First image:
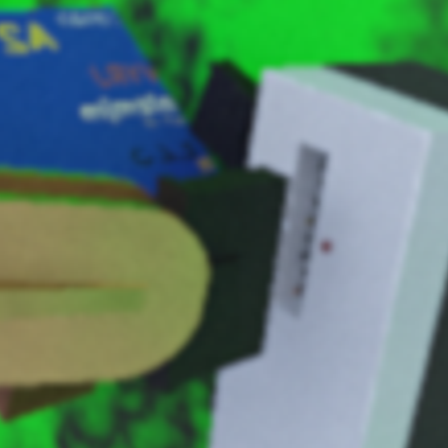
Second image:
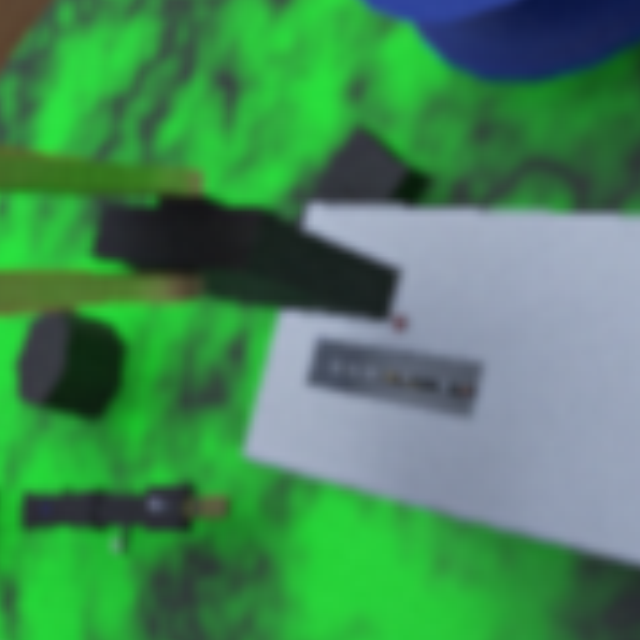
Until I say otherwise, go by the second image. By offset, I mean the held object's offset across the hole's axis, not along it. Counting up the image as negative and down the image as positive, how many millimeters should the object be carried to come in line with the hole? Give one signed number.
+5.9 mm
